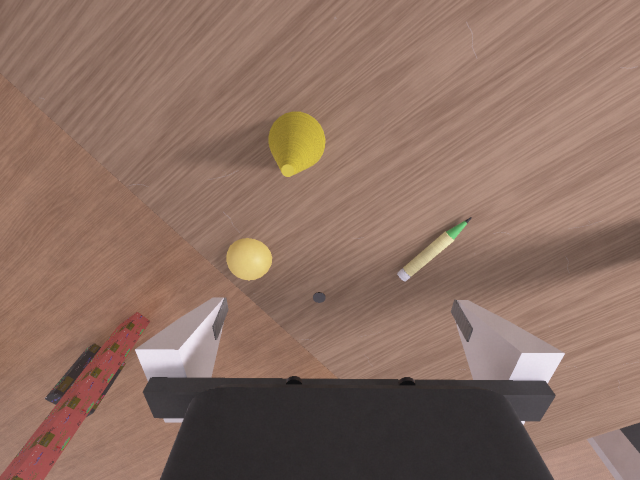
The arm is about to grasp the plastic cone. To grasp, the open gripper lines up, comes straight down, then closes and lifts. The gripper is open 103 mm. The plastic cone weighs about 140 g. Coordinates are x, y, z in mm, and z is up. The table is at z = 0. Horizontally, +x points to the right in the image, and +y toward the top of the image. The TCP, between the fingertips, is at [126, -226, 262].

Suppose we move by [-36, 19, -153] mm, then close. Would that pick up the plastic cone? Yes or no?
Yes

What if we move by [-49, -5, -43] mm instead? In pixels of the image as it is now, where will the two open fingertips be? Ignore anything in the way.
[164, 261] and [339, 262]

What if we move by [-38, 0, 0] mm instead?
[144, 303] and [368, 305]
